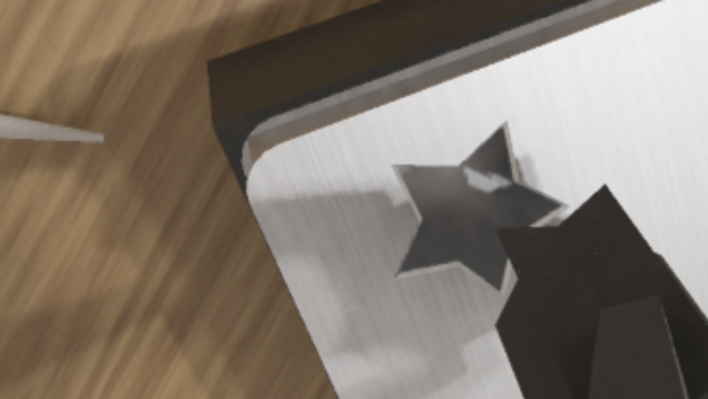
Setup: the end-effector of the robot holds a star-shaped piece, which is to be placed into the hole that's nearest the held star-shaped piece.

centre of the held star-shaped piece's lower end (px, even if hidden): (569, 264)
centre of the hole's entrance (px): (474, 215)
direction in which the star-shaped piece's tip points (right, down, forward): [-0.29, -0.48, 0.83]
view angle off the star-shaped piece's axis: 38°
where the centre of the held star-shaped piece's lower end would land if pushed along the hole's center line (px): (539, 231)
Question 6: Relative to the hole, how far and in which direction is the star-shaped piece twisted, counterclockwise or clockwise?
It's twisted 3° counterclockwise.
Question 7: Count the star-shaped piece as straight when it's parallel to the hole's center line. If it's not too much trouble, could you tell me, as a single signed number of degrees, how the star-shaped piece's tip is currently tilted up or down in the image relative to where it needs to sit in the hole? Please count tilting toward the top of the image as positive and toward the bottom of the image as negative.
+9°
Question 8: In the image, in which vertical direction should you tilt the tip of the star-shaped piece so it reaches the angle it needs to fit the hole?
Down
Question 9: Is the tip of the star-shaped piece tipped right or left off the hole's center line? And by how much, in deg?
3° right
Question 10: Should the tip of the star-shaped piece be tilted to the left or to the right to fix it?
The tip should be tilted to the left.
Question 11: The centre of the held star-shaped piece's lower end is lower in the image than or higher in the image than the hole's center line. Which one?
lower
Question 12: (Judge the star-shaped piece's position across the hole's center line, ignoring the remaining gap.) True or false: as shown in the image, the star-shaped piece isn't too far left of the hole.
True
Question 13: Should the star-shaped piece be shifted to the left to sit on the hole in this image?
Yes
